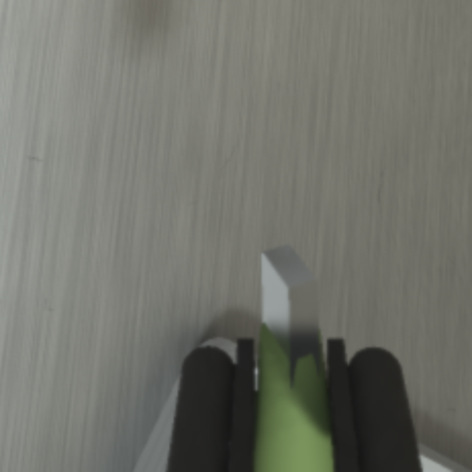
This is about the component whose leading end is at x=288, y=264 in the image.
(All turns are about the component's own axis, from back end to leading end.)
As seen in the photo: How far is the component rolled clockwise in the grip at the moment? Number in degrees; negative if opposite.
-26
